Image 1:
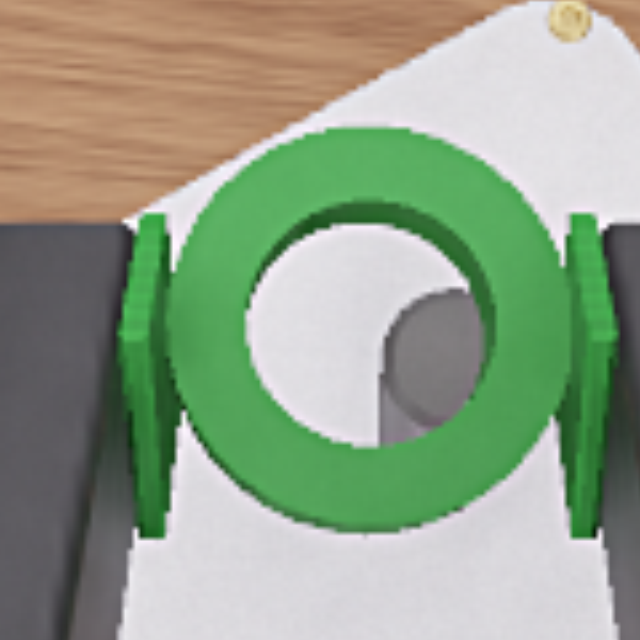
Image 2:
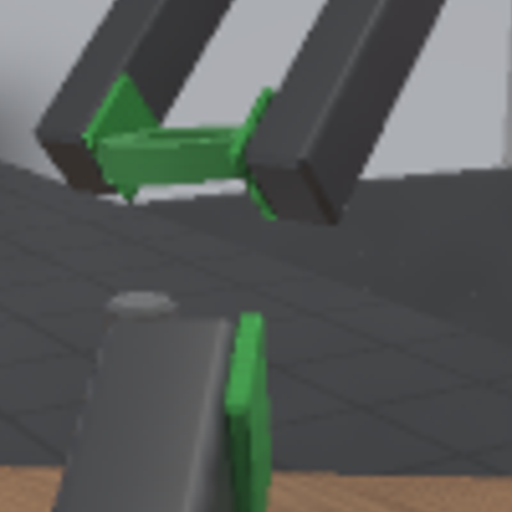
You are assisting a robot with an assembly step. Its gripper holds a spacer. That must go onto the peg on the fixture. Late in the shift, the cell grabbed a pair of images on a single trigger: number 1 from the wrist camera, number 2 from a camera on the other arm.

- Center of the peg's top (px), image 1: (455, 358)
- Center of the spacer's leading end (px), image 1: (364, 339)
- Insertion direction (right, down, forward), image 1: [0.00, 0.19, 0.98]
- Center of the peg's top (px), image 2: (140, 299)
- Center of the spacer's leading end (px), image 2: (184, 173)
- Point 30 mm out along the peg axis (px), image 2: (140, 131)
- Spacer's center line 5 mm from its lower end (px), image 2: (183, 145)
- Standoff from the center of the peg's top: 23 mm
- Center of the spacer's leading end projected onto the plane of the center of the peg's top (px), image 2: (184, 302)
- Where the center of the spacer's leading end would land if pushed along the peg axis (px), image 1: (365, 390)
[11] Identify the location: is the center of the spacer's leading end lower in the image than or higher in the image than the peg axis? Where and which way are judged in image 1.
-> Lower
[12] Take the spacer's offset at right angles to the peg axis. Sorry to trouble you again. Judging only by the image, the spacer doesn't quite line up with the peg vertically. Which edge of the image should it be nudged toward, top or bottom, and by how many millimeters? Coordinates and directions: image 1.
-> Top, 3 mm
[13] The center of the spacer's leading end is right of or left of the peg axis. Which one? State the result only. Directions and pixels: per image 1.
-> Left
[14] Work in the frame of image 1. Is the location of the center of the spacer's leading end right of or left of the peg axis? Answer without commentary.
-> Left
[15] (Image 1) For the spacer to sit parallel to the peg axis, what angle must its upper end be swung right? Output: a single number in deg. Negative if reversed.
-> -4.7
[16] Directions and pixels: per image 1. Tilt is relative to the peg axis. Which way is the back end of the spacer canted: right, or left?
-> It's canted right.
